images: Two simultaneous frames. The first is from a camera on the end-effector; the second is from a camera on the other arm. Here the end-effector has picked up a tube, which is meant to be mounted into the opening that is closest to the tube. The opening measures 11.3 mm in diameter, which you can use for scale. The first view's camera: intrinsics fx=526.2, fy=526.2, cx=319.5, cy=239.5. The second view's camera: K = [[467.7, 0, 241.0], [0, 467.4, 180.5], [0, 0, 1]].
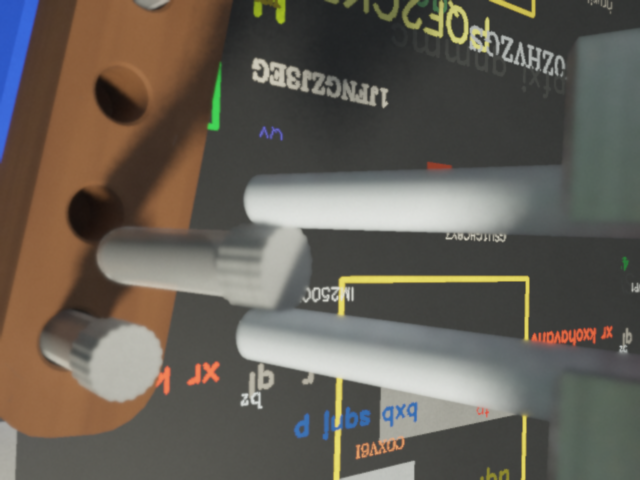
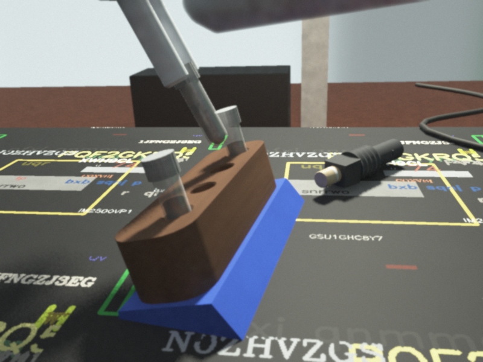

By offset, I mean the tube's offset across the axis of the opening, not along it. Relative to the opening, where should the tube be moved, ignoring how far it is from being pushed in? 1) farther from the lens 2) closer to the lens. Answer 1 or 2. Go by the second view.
2
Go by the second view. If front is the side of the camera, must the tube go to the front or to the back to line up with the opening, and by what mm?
To the front, 6.6 mm.
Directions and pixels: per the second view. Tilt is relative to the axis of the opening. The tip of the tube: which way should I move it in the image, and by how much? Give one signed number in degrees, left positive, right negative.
11°
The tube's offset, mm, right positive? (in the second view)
3.4 mm
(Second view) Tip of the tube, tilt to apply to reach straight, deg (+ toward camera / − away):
-2°
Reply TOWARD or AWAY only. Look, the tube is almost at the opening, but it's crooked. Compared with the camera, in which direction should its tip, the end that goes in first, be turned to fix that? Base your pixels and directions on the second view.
AWAY
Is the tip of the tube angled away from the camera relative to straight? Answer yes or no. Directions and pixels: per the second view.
no
